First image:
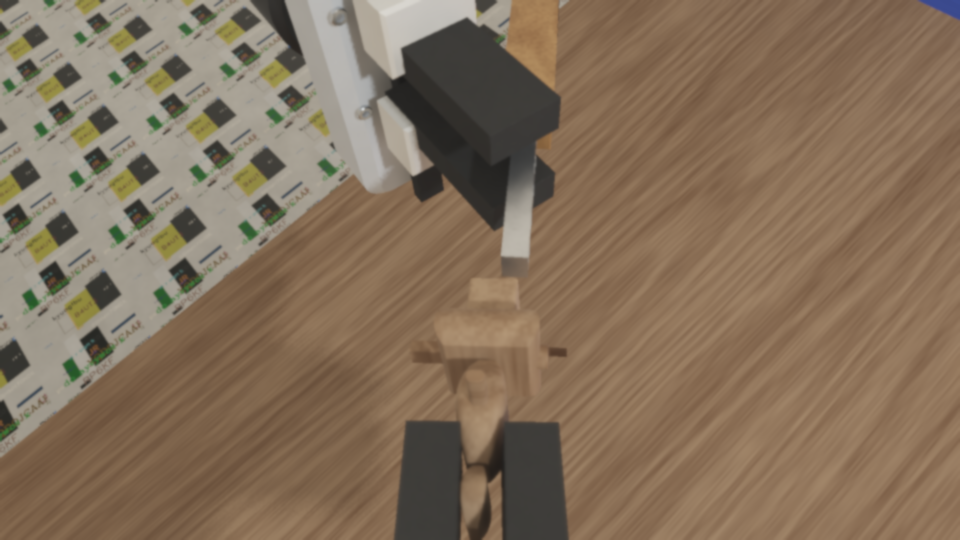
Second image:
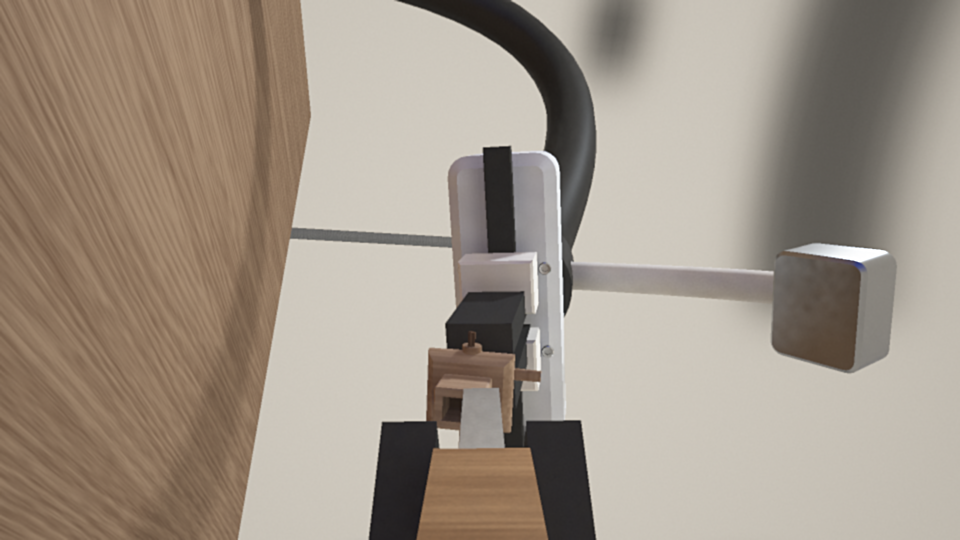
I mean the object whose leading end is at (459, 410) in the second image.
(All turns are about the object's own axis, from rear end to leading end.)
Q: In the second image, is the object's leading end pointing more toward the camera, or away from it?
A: Toward

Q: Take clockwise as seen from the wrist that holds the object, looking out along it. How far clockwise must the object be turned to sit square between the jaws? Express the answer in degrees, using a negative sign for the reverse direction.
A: 5

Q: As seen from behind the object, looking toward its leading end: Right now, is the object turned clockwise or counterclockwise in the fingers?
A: Counterclockwise

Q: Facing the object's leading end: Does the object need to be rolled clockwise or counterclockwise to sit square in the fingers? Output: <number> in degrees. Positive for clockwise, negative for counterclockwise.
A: -5

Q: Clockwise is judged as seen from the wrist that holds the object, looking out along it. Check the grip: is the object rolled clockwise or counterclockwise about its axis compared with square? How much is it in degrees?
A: Counterclockwise, 5 degrees
